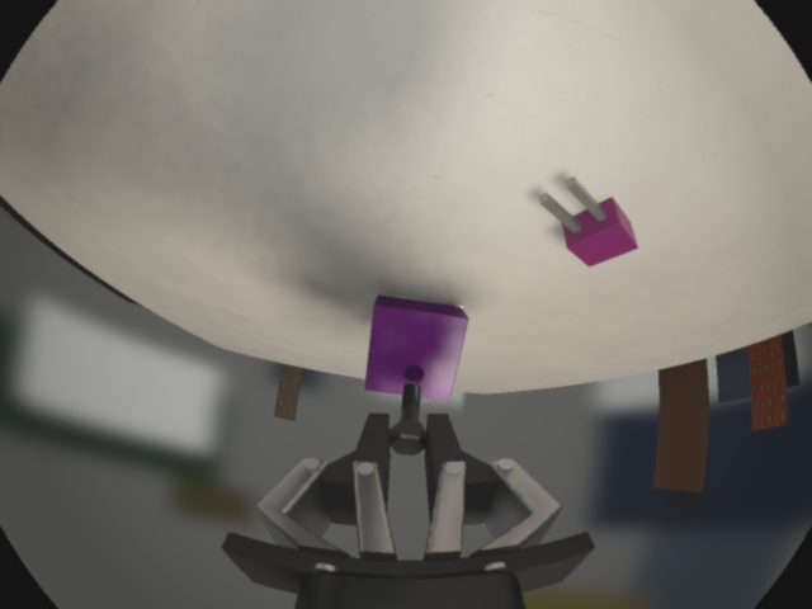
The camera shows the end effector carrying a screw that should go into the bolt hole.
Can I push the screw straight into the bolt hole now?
Not yet. Swing the screw's back end 4° right and 11° toward the camera, pivoting on its tip. Shift the screw 1.0 mm right and 4.9 mm toward the camera. Then guide it straight in.
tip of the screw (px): (412, 388)
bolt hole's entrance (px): (413, 374)
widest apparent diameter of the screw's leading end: 17 px
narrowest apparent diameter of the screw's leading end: 12 px
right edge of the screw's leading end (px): (420, 388)
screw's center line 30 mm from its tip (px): (408, 441)
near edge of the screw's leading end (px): (411, 381)
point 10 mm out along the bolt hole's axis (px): (414, 385)
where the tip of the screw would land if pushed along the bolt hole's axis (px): (411, 384)
